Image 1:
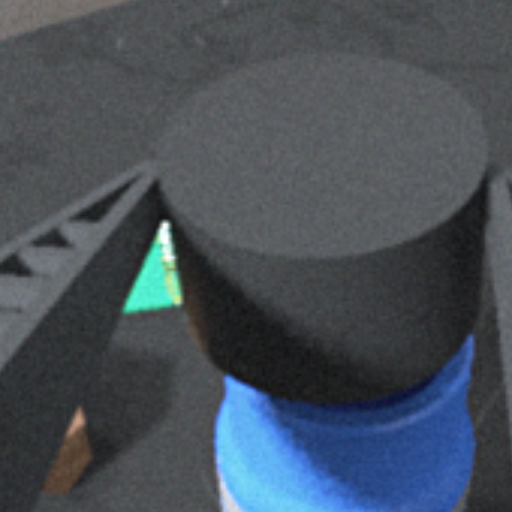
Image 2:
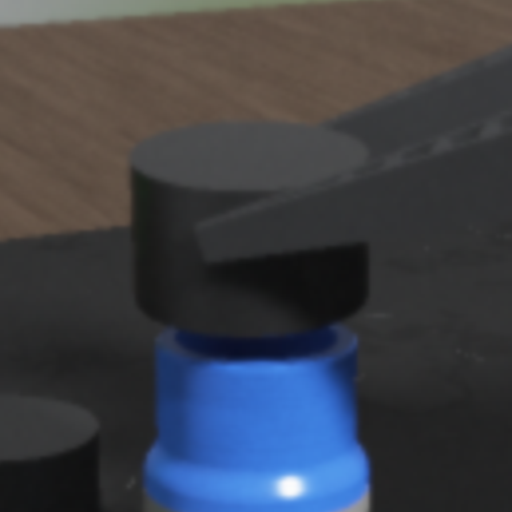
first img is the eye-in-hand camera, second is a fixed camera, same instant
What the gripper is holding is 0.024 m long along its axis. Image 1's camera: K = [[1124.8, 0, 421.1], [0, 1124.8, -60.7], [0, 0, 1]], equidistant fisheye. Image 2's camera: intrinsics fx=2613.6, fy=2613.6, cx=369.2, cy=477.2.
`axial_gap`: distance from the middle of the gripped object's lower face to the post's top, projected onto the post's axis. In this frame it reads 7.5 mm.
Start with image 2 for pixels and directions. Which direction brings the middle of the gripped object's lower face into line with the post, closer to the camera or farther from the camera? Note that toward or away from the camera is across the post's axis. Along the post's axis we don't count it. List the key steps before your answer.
Image 2: leading end at (251, 296), post at (256, 336)
Image 1: leading end at (331, 291), post at (348, 333)
Let g be the gap along the axis, d the offset away from image 2's camera, and s the offset to the right in image 2
s ≈ -0.9 mm
In image 2 it looks 6.5 mm out along the axis: 0.95 g + 0.3 d = 6.5
In image 1 it looks -2.3 mm across the axis (right is positive): 0.98 d + 0.21 s = -2.3
Solving: g = 7.5 mm, d = -2.2 mm
Answer: farther
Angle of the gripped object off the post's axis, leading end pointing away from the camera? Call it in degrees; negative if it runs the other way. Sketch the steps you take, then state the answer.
If it were straight, the gripped object would be seen about 74° from end-on
It's seen about 70° from end-on
Its rear end leans 74 - 70 = 4° closer to the camera, so its leading end points farther from the camera
Answer: 4
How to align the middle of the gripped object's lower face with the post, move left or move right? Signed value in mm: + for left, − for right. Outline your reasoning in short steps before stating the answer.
Leading end at (251, 296), post at (256, 336)
Gap along the axis ≈ 7.5 mm
Pushed straight on, it lands at (251, 340)
Its miss has a component of 5.2 px left
Scale that way ≈ 6.16 px/mm
Offset = 5.2 / 6.16 = 0.8 mm
Answer: -0.8
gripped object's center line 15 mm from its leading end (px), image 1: (325, 202)
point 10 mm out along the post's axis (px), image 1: (350, 280)
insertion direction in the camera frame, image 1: [-0.07, 0.88, 0.46]
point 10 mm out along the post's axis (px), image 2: (256, 277)
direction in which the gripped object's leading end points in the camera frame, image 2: [0.00, 0.91, 0.41]
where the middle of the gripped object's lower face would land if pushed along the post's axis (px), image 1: (331, 330)
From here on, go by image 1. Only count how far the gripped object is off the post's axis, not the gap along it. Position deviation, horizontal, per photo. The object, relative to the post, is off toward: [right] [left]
Left
